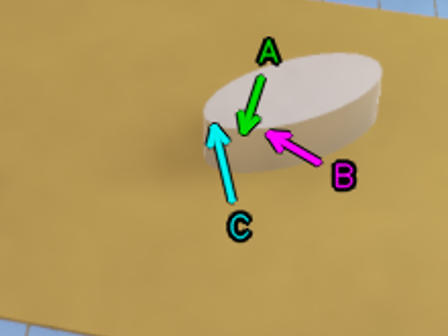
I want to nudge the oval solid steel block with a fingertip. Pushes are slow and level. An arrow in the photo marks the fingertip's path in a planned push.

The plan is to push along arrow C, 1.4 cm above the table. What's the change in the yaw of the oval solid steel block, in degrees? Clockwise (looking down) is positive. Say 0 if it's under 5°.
24

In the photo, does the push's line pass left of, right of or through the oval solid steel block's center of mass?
Left of it

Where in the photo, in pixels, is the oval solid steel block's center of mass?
[293, 111]

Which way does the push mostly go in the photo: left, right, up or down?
up

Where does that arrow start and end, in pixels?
From [232, 200] to [214, 127]
